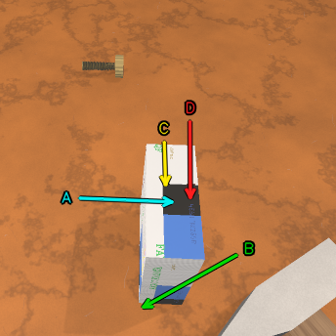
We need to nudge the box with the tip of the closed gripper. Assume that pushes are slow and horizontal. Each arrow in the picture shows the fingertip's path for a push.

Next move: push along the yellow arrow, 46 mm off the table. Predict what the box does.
It slides along with almost no turn.
